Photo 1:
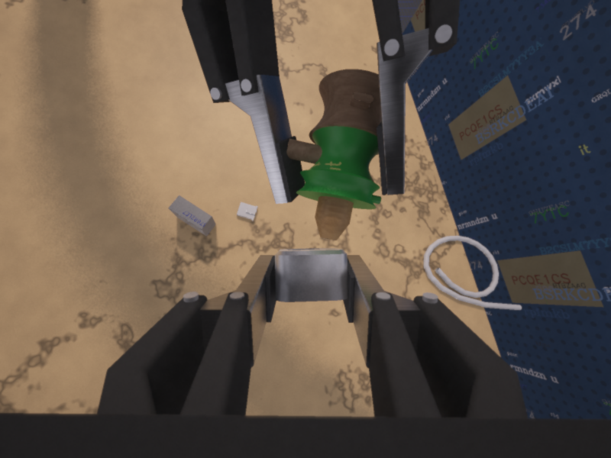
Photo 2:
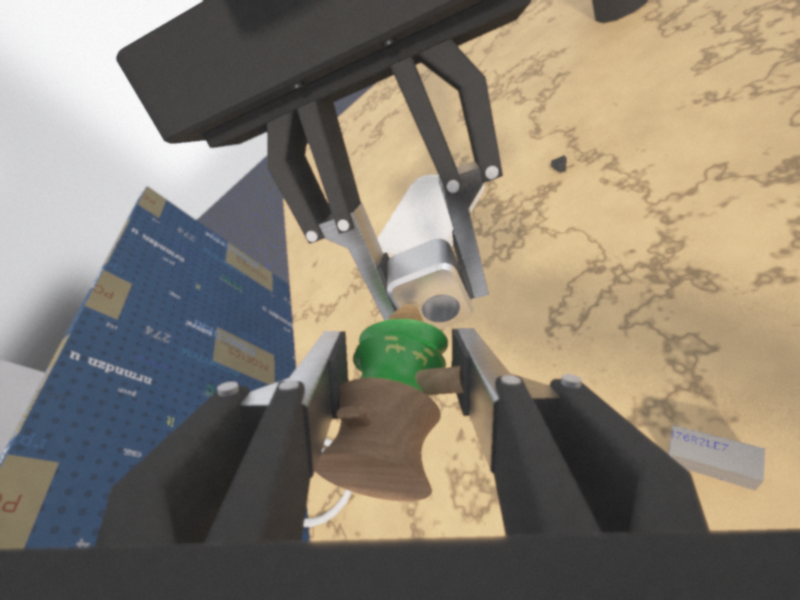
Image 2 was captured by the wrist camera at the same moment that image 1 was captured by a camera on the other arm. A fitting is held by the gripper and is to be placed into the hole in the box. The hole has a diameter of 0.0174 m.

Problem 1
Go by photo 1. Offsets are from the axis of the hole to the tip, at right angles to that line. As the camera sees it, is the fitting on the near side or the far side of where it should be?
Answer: the near side
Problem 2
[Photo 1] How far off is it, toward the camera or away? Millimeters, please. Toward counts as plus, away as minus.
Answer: +8.7 mm
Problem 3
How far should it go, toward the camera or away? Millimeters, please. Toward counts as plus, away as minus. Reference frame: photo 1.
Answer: -8.7 mm
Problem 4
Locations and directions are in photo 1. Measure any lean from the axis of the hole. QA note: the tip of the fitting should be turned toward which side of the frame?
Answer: Right
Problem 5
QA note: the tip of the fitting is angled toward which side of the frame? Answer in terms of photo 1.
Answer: Left
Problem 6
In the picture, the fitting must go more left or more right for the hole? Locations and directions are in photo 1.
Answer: More left
